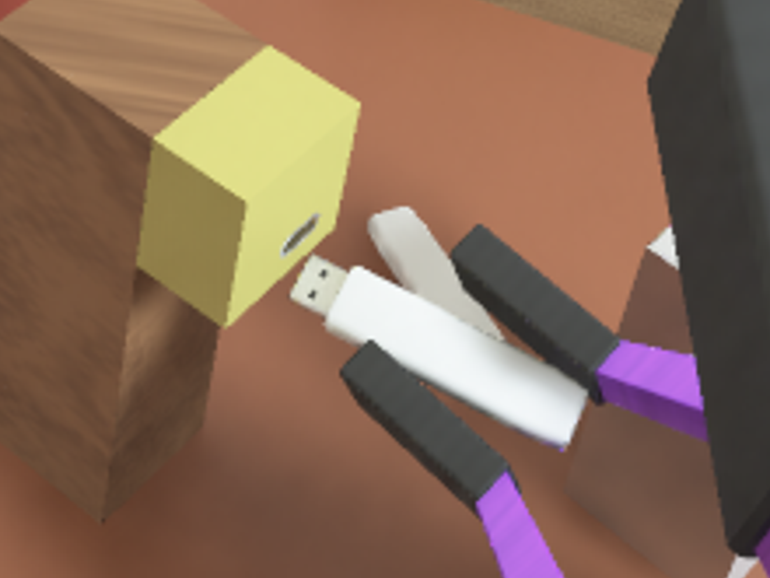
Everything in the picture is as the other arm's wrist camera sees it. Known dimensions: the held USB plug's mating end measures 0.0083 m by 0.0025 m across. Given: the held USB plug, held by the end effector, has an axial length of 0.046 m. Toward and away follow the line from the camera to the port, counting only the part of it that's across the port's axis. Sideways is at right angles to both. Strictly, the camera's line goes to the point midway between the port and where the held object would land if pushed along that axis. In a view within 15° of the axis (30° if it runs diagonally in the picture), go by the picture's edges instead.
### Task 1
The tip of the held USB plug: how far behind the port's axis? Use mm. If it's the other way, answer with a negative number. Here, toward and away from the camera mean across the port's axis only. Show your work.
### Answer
Tip at (300, 276), port at (299, 235)
Gap along the axis ≈ 2.0 mm
Pushed straight in, it lands at (289, 269)
Its miss has a component of 10.3 px away from the viewer
Scale that way ≈ 2.07 px/mm
Offset = 10.3 / 2.07 = 5.0 mm
Answer: 5.0
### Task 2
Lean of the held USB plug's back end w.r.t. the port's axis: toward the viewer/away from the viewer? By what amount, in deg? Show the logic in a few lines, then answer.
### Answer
If it were straight, the held USB plug would be seen about 72° from end-on
It's seen about 78° from end-on
Its back end leans 78 - 72 = 6° away from the viewer, so its tip points toward the viewer
Answer: Away, 6°
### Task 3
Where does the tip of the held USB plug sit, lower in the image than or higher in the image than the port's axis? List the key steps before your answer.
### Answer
Tip at (300, 276), port at (299, 235)
Gap along the axis ≈ 2.0 mm
Pushed straight in, it lands at (289, 269)
Its miss has a component of 34.0 px toward the bottom of the picture
Scale that way ≈ 6.46 px/mm
Offset = 34.0 / 6.46 = 5.3 mm
Answer: Lower
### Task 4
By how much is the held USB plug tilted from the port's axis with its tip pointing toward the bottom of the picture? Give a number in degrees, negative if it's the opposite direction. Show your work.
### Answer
Tip at (300, 276)
30 mm back along its center line: (475, 367)
If it were straight, that would be at (460, 387)
The difference has a component of 24.7 px toward the top of the picture
At about 6.72 px/mm, that's 24.7 / 6.72 = 3.7 mm
Its back end leans asin(3.7 / 30) = 7° that way, so its tip points toward the bottom of the picture
Answer: 7
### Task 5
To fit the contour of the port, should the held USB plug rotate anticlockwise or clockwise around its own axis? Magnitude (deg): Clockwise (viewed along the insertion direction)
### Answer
Can't tell exactly from this view: probably between 42° clockwise and 11° clockwise. A closer look or another angle would help.
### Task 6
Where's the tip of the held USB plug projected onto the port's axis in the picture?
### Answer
(310, 242)
